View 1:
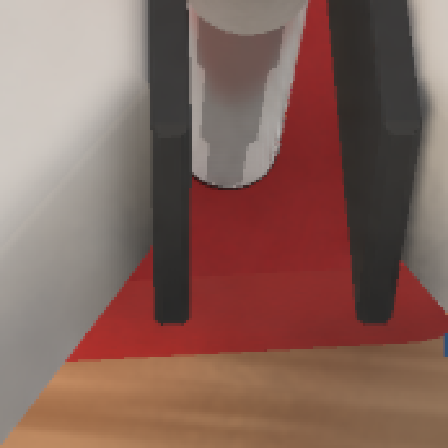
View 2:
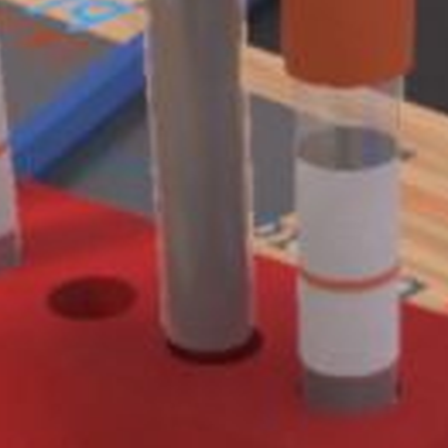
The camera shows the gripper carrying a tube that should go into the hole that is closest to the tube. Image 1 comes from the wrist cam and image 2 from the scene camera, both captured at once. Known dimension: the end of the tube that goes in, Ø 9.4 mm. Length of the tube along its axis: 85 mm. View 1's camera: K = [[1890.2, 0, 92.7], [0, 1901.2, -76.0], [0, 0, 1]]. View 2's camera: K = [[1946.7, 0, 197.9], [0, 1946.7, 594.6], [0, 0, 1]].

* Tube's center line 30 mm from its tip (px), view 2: [195, 44]
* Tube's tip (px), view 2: [210, 330]
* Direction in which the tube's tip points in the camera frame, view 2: [0.05, 0.80, 0.60]
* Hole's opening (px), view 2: [214, 341]
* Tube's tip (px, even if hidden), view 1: [228, 139]
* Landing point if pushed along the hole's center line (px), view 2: [210, 344]
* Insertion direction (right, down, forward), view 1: [0.03, 0.39, 0.92]
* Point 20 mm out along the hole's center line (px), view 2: [205, 159]
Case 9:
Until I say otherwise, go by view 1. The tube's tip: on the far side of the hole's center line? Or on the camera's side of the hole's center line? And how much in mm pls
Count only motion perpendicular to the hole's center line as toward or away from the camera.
Camera's side, 0.6 mm
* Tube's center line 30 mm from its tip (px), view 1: [240, 28]
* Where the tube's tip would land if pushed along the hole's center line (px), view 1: [227, 144]
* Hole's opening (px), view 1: [227, 137]
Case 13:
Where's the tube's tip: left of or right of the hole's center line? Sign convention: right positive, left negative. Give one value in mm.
0.1
